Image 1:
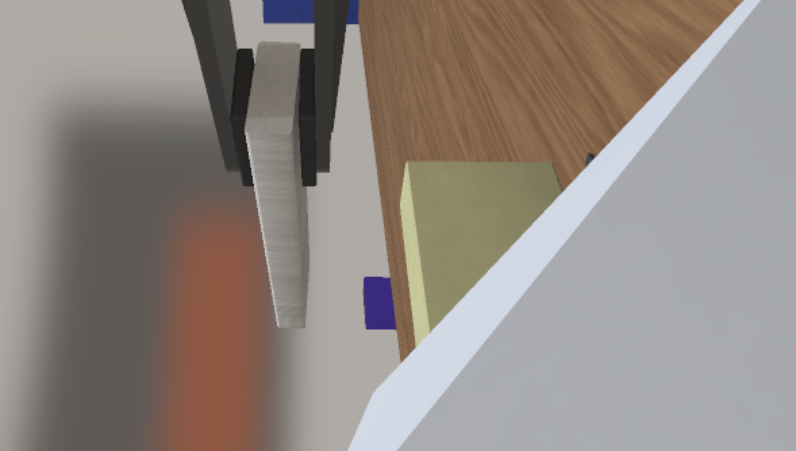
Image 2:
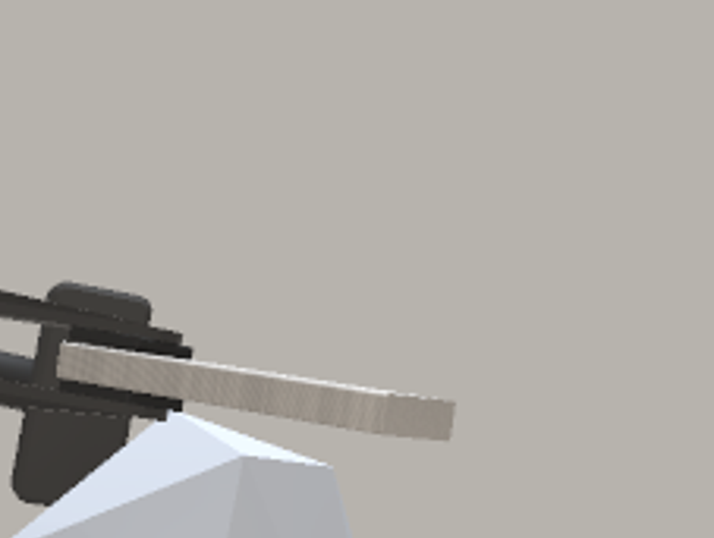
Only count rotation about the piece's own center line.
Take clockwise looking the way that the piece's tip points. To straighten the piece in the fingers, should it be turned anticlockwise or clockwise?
anticlockwise
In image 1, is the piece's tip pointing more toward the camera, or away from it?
away
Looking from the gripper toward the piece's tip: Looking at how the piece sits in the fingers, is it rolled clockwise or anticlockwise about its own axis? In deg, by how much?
clockwise, 3°
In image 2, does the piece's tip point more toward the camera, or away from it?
toward
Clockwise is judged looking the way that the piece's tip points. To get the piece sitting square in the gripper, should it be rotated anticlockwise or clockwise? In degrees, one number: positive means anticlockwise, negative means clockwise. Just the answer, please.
3
